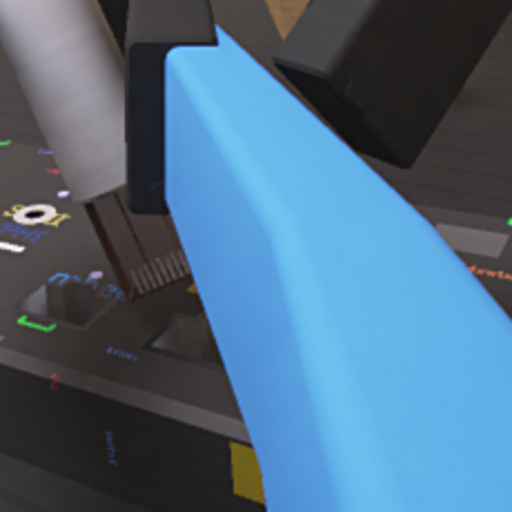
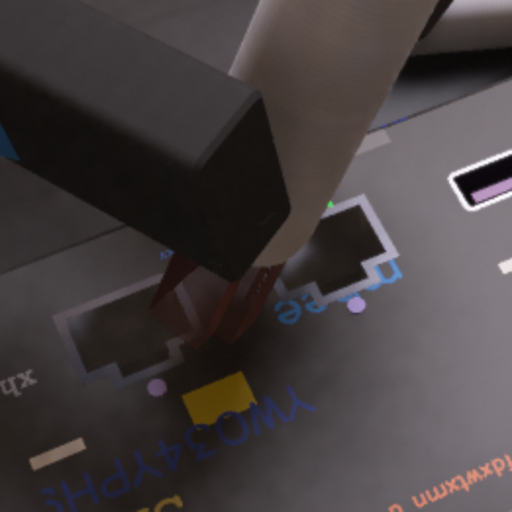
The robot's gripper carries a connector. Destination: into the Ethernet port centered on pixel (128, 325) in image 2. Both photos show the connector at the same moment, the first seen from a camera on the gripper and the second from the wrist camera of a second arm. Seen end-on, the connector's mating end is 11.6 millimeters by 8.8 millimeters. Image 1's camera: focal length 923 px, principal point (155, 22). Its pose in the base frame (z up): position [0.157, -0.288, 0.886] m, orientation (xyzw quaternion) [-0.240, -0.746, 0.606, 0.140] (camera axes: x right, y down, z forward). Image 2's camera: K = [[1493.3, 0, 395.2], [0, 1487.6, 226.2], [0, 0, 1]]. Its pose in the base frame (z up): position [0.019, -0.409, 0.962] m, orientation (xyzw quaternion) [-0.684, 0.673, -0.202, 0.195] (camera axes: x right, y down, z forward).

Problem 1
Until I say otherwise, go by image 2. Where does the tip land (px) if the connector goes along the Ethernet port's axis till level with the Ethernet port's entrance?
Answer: (206, 328)
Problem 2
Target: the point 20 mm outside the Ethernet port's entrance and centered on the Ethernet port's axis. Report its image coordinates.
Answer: (101, 228)
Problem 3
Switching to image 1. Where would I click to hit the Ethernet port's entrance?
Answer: (205, 342)
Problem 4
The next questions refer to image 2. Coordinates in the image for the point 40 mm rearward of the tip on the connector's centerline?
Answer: (332, 35)
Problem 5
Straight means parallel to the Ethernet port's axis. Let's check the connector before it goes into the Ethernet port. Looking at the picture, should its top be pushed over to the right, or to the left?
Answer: Left
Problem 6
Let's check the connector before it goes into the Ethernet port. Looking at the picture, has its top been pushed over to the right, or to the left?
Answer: Right
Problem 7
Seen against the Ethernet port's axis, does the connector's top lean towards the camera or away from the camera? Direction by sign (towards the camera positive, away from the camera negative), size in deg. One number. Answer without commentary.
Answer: -4
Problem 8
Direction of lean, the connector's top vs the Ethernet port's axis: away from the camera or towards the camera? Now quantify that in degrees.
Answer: away, 4 degrees
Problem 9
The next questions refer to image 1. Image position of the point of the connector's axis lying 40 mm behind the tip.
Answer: (48, 18)
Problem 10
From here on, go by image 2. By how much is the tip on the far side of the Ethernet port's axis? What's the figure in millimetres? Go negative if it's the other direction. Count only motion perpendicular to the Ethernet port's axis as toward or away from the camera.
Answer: -3
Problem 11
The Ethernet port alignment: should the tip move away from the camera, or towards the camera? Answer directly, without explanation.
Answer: away
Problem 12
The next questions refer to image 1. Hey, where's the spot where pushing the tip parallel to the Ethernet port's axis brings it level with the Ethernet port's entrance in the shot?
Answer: (171, 314)
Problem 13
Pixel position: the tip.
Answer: (168, 279)
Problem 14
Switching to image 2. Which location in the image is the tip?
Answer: (201, 303)
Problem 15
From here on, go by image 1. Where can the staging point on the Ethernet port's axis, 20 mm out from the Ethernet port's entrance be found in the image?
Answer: (194, 203)
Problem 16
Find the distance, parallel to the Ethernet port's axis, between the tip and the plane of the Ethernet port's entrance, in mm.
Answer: 5 mm
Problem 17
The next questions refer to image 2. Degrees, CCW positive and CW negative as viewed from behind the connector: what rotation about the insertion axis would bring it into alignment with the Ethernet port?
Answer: -31°
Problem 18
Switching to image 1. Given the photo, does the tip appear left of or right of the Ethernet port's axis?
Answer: left
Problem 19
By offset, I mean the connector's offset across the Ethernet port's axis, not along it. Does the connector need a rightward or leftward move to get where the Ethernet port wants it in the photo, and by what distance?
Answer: Rightward, 4 mm
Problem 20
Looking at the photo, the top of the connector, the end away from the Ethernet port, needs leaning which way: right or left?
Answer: right
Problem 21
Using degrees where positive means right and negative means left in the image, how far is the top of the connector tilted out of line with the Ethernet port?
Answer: -20°
